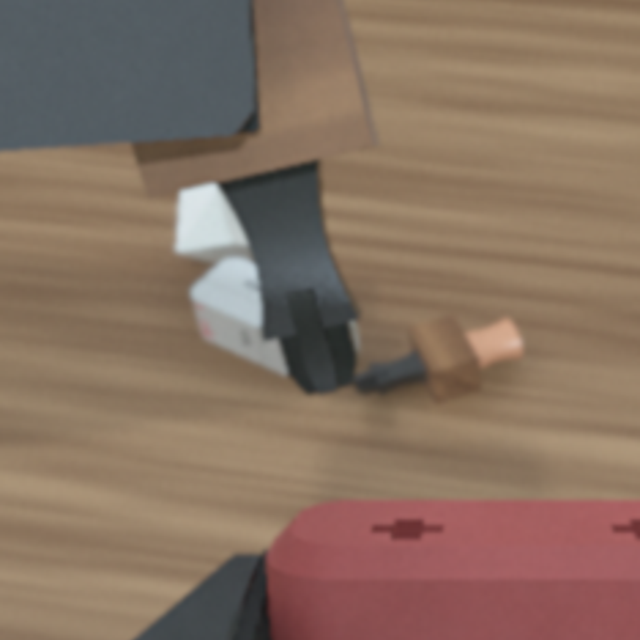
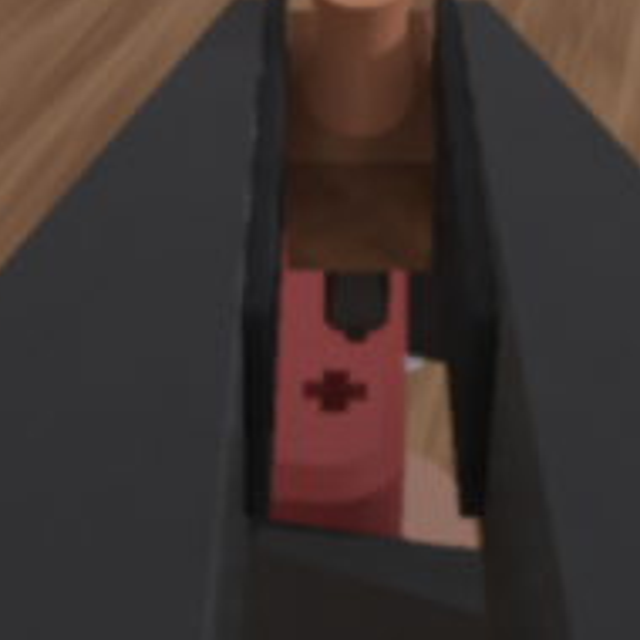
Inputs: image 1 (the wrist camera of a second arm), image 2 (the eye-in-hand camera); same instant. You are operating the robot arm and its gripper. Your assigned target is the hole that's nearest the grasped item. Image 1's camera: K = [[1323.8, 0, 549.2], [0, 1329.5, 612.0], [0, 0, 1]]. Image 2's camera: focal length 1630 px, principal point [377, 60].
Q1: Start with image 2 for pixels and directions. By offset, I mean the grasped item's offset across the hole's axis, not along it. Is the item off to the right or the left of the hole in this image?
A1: The right
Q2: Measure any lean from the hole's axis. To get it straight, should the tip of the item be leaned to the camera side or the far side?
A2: Lean it 13° to the camera side.
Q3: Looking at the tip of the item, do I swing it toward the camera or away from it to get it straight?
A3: Toward
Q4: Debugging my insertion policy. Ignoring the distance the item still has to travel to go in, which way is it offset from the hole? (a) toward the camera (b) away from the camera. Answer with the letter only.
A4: a
